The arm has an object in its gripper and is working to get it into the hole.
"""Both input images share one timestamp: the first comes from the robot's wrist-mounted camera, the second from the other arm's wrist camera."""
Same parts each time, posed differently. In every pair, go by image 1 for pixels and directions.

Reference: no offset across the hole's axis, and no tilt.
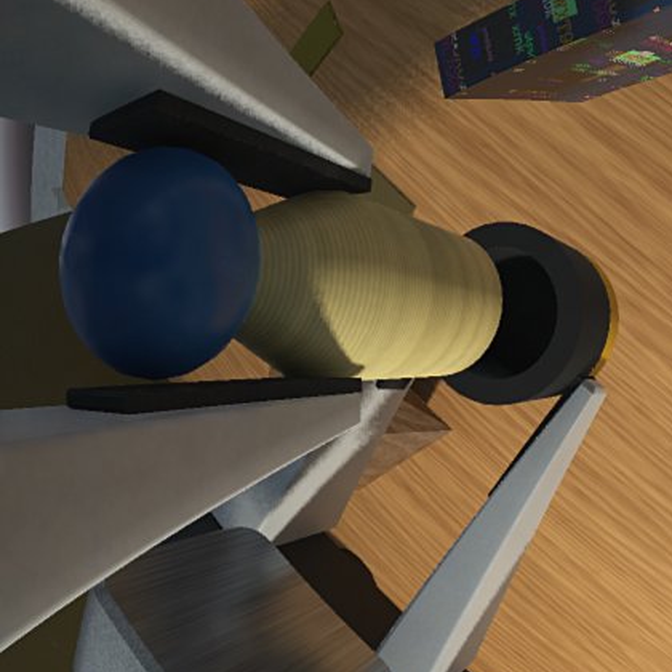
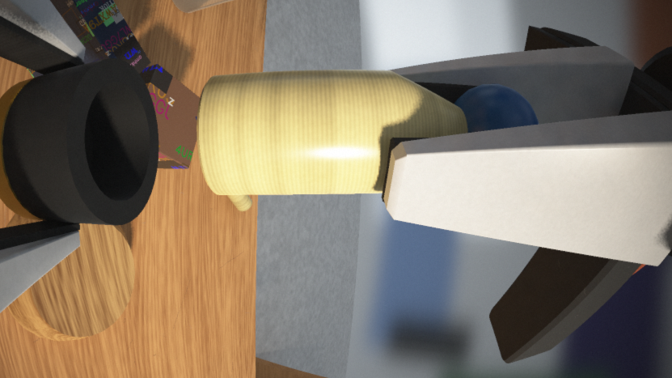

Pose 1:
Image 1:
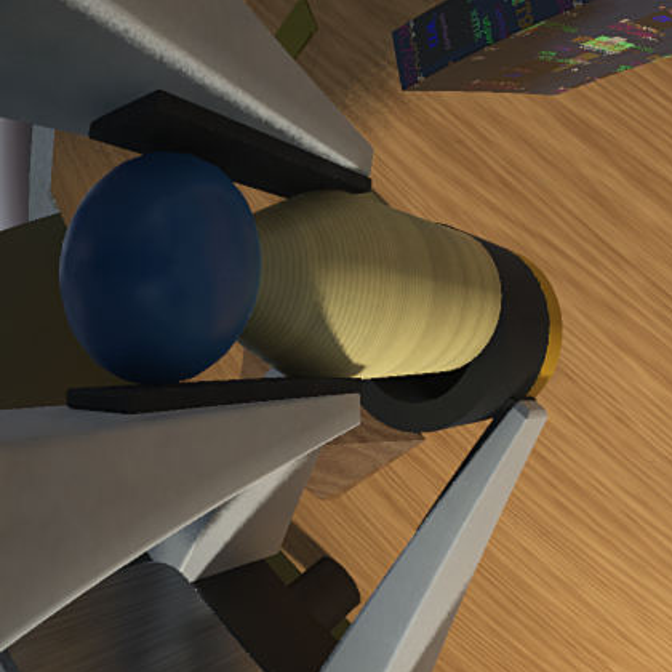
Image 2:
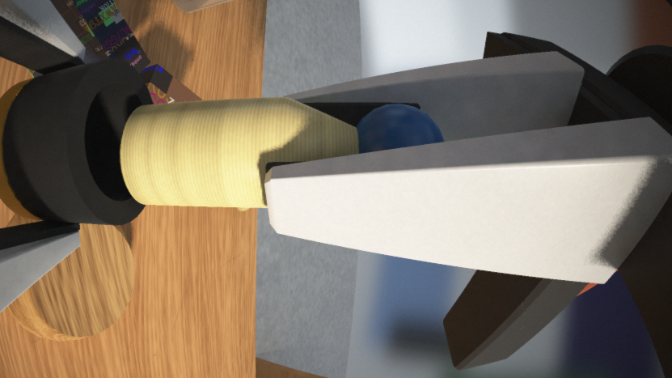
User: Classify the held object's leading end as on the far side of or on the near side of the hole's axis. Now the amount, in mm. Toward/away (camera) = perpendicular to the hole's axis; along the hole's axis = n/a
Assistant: near side, 5 mm
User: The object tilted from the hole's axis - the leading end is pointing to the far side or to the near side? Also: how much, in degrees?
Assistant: far side, 1°
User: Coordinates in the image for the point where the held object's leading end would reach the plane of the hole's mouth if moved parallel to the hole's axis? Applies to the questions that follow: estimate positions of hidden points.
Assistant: [446, 301]
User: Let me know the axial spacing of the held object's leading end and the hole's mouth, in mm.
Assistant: 2 mm
